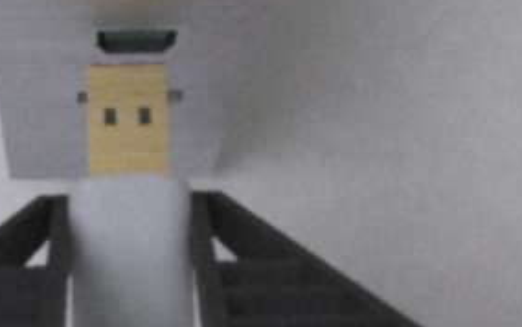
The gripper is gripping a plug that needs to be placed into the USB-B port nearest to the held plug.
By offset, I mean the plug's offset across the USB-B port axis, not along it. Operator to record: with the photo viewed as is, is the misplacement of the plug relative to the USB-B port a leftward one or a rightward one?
Leftward

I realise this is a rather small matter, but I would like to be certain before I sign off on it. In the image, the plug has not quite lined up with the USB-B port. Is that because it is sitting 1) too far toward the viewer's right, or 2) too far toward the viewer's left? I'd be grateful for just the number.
2
